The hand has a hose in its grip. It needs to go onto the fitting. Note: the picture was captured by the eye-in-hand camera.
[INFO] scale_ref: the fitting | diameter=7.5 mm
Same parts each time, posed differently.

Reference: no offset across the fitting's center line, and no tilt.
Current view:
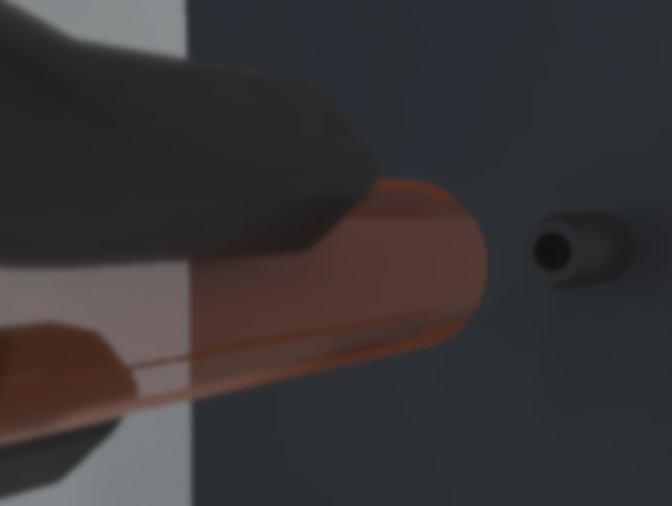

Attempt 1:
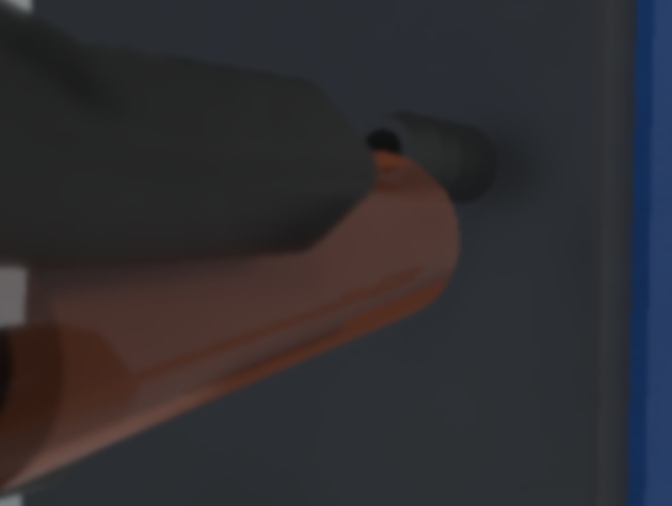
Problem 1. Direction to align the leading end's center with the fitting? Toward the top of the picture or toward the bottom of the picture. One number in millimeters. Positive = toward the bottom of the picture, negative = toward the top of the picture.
-6.5
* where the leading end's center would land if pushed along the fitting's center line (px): (459, 238)
